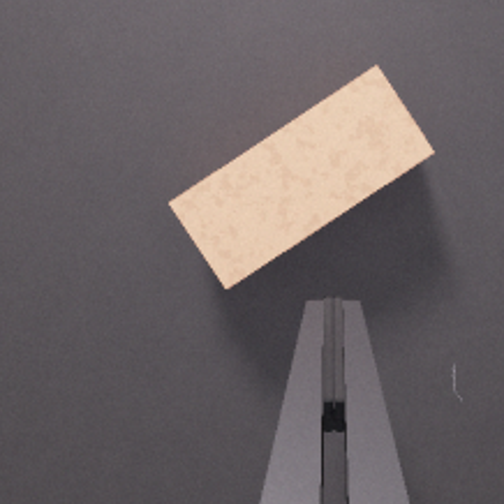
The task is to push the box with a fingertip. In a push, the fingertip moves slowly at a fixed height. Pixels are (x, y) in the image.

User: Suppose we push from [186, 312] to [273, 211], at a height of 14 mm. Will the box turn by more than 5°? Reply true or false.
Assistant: false
